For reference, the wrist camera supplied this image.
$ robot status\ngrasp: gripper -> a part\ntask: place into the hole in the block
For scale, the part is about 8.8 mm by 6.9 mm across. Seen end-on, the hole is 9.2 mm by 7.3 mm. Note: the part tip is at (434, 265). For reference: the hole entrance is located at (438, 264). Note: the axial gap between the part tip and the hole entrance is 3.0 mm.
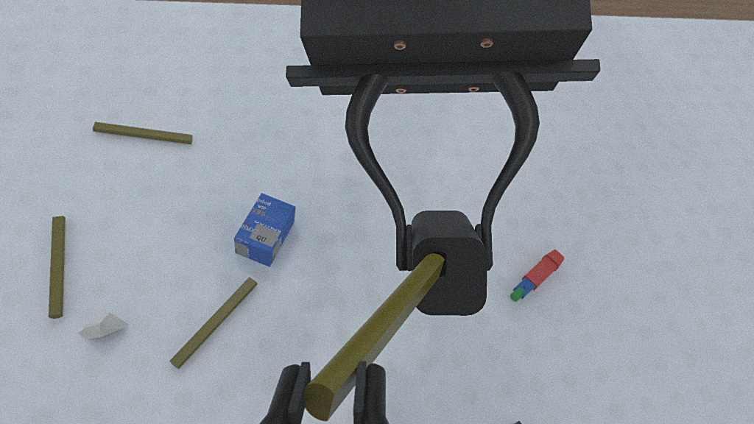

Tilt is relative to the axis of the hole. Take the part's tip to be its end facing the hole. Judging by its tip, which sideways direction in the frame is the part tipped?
Right

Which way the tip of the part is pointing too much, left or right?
It points too much to the right.

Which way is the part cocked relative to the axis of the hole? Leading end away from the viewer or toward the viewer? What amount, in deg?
Toward, 1°

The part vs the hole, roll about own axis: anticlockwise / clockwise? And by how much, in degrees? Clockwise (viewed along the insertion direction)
Clockwise, 17°

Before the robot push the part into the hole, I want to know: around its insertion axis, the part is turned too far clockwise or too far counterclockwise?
Too far clockwise

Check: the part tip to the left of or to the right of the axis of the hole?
Left

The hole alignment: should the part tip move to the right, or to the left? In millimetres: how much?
Right, 1.2 mm

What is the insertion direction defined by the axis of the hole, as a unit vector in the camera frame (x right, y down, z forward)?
[0.05, -0.18, 0.98]

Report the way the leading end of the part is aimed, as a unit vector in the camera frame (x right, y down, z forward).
[0.38, -0.26, 0.89]

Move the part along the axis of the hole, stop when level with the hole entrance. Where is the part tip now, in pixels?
(434, 263)

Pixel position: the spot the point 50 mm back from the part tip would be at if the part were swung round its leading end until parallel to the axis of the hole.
(445, 321)
